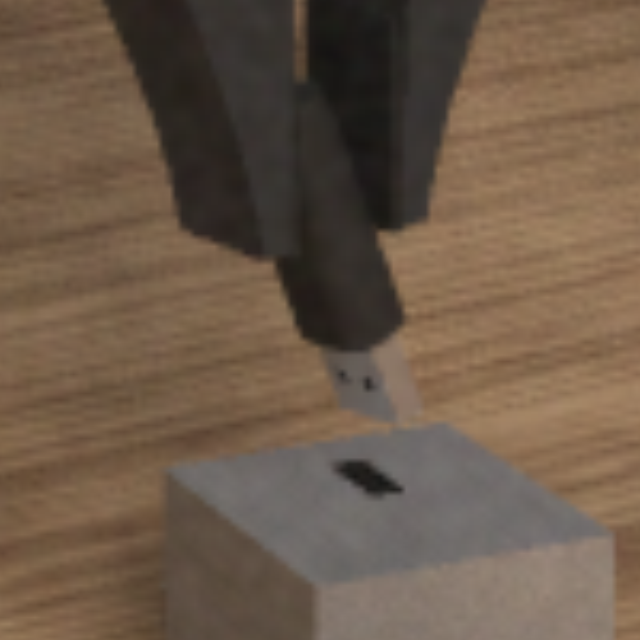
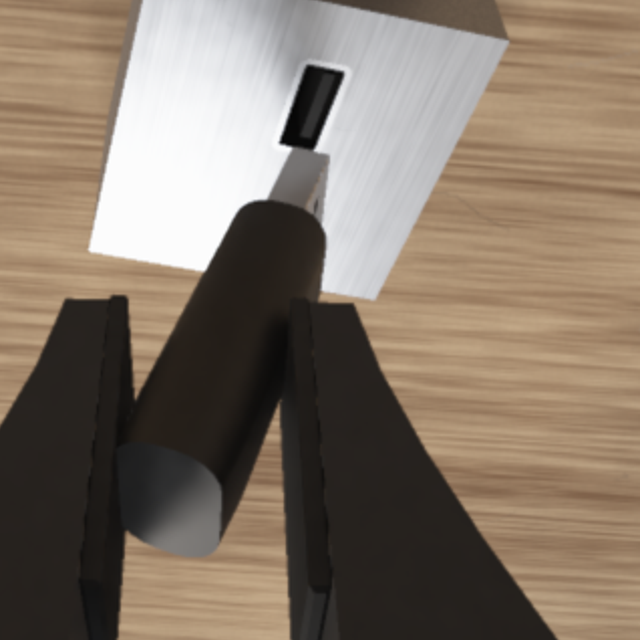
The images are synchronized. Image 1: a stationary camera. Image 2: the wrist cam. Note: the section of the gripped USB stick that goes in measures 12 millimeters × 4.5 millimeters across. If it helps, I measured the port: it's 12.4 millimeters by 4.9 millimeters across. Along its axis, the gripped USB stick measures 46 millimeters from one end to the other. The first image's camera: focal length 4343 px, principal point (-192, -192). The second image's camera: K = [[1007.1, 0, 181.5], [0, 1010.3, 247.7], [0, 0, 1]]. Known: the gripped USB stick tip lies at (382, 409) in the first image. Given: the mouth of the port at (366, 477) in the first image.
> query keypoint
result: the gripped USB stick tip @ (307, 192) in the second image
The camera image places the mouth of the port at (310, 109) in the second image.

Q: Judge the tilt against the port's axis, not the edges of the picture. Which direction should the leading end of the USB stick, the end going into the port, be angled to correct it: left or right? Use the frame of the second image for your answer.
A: left

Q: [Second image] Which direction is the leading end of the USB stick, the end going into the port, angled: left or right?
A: right

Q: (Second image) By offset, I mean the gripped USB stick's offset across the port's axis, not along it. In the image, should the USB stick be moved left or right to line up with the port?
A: Right

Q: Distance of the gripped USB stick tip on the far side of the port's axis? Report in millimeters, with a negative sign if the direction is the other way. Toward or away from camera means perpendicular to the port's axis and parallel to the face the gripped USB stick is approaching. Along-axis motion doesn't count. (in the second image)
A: 4

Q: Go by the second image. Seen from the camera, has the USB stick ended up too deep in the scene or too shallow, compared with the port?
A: Too deep

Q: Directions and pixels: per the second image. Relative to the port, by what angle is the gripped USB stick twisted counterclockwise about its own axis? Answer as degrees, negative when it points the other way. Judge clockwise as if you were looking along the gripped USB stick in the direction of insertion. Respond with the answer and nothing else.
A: 13

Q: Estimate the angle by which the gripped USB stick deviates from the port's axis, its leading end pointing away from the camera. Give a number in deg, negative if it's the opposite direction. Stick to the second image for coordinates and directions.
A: 8
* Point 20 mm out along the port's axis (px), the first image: (366, 330)
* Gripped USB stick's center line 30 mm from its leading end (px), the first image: (309, 206)
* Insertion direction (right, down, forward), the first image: [0.03, 0.98, 0.21]
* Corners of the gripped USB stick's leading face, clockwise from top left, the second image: (292, 145), (331, 153), (321, 237), (284, 229)
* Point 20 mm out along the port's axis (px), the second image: (322, 223)
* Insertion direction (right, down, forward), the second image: [0.03, -0.70, 0.71]
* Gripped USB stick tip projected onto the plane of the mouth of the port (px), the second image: (301, 135)
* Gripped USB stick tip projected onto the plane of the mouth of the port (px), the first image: (382, 487)
